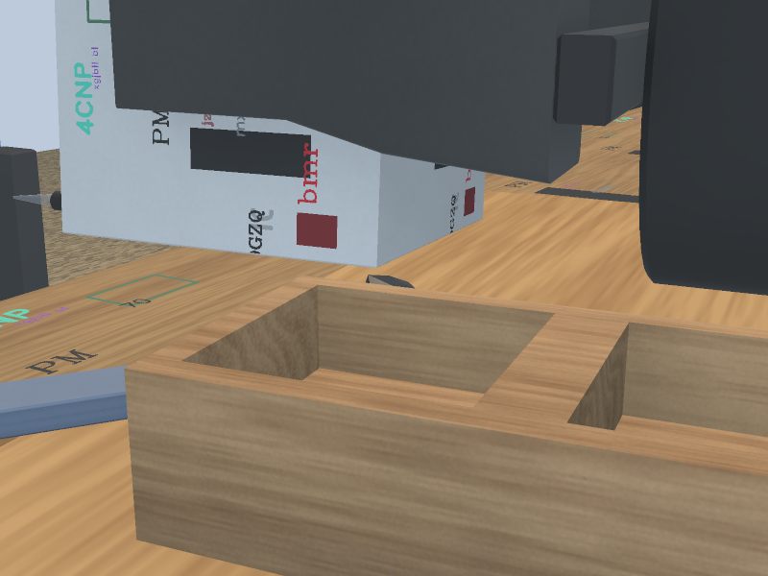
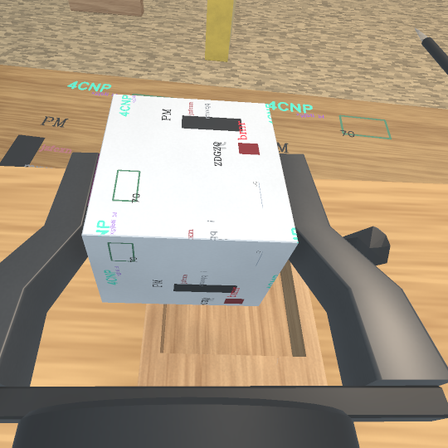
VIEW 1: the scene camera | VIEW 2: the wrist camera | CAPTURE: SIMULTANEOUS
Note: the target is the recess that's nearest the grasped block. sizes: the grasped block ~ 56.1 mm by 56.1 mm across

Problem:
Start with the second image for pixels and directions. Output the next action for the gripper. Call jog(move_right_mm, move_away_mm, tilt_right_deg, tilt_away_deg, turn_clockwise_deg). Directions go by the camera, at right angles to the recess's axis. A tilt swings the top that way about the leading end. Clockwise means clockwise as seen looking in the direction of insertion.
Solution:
jog(22.0, -6.8, -4, 0, 1)
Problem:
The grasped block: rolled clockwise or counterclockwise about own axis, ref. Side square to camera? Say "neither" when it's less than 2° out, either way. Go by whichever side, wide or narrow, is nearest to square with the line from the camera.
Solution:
counterclockwise
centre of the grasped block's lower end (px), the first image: (290, 225)
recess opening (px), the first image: (381, 335)
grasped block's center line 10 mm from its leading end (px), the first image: (291, 170)
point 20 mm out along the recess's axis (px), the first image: (381, 239)
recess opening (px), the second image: (229, 283)
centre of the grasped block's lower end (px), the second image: (182, 234)
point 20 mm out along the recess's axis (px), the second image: (234, 263)
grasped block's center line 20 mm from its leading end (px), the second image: (185, 207)
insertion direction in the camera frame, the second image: [-0.01, 0.66, 0.75]
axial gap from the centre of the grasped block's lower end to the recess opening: 26.3 mm
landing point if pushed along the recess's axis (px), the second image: (183, 263)
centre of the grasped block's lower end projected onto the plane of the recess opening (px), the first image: (294, 362)
